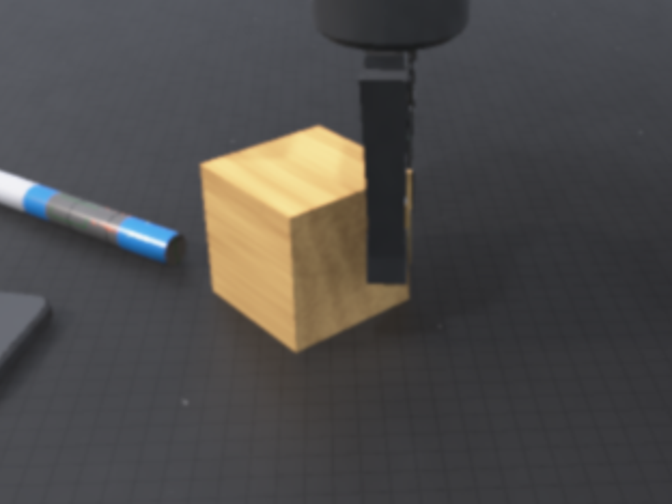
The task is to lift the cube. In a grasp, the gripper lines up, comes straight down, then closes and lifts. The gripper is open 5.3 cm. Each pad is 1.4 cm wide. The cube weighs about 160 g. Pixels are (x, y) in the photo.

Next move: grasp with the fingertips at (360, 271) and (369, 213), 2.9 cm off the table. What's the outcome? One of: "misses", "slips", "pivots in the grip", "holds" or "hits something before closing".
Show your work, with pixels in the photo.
Way in: a finger hits the cube at (342, 197).
Answer: hits something before closing
